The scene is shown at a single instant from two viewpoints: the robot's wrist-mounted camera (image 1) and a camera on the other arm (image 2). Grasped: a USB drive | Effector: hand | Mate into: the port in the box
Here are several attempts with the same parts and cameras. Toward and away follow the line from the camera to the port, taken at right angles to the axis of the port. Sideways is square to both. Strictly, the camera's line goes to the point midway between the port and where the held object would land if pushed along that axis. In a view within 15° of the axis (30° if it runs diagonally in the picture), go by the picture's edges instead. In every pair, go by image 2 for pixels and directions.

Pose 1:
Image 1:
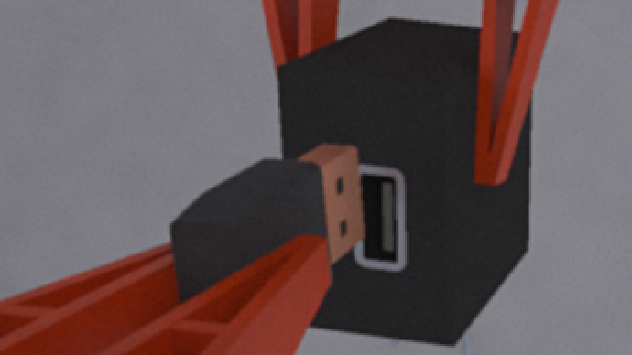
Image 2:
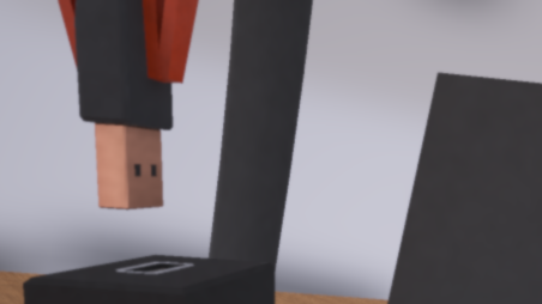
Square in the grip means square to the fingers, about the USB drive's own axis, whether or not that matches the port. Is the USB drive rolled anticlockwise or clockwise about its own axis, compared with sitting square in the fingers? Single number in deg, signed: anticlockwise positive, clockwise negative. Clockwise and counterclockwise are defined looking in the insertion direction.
0
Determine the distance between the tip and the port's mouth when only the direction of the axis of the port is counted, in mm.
10.0 mm

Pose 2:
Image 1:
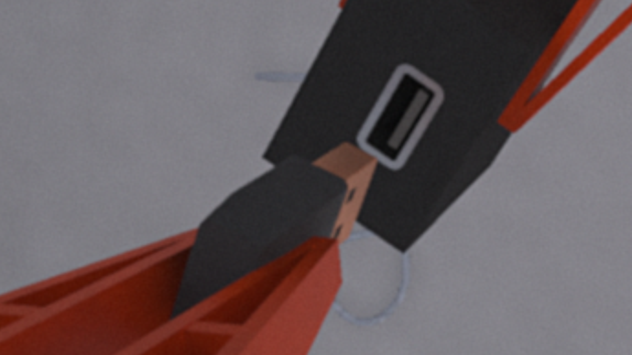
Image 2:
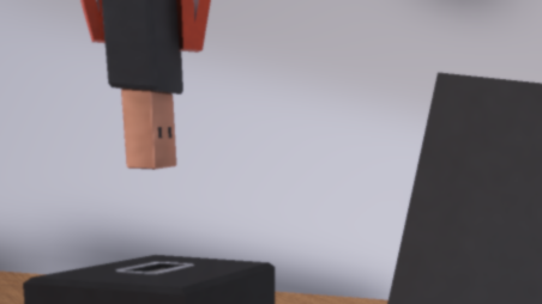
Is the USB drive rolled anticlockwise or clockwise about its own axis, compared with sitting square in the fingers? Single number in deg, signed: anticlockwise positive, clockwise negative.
-23
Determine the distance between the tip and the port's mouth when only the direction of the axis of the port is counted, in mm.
16.1 mm

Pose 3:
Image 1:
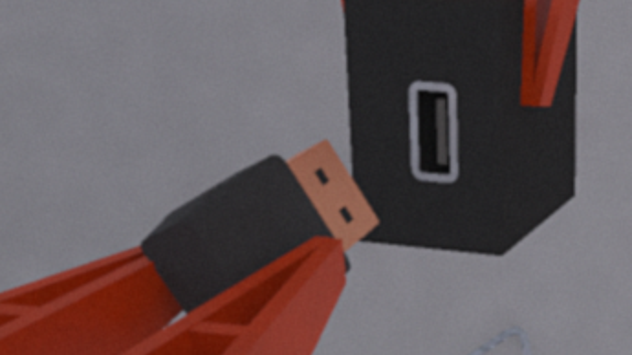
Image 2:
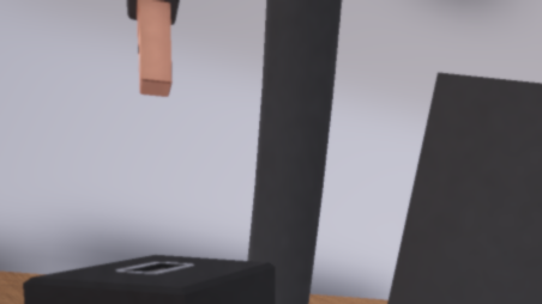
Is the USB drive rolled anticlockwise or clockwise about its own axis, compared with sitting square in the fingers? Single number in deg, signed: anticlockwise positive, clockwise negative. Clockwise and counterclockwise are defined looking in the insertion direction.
29
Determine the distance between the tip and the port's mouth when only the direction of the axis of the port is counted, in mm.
28.3 mm

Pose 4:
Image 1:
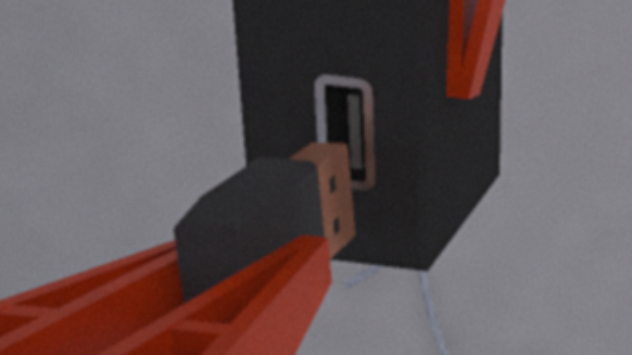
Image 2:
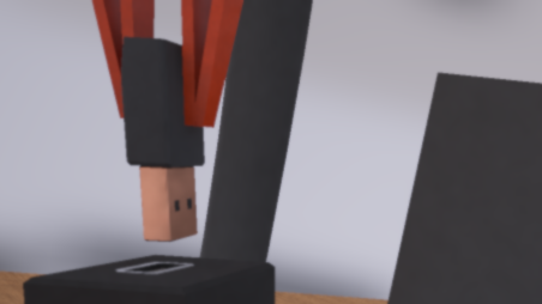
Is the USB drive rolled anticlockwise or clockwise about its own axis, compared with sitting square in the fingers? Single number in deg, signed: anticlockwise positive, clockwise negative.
0
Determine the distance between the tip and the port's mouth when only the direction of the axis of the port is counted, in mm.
4.6 mm

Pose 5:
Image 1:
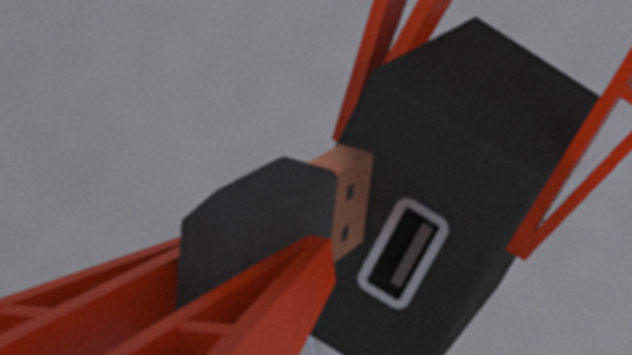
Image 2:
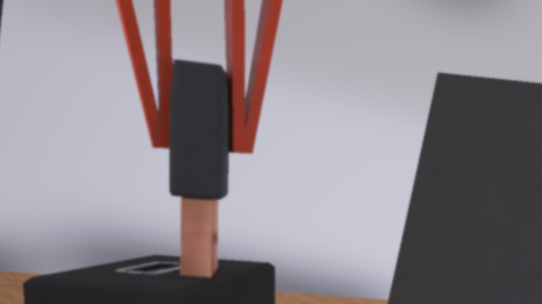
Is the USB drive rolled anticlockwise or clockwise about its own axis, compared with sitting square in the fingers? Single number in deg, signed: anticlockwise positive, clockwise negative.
-11
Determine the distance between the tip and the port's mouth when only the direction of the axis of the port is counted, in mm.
0.3 mm

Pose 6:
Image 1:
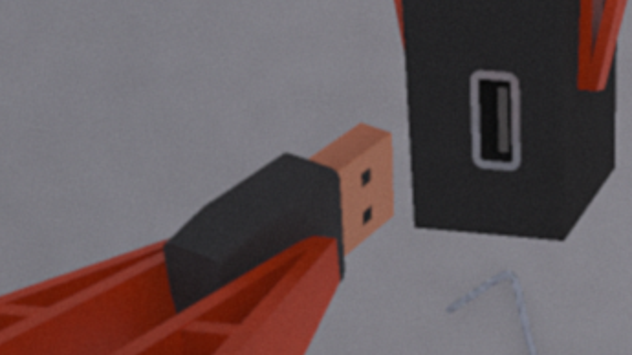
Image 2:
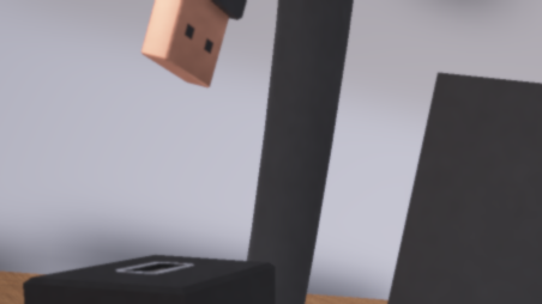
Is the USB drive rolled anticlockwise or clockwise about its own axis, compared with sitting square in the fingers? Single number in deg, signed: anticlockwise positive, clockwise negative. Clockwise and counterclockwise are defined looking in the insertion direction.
-8
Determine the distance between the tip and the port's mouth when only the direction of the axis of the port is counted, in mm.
30.7 mm
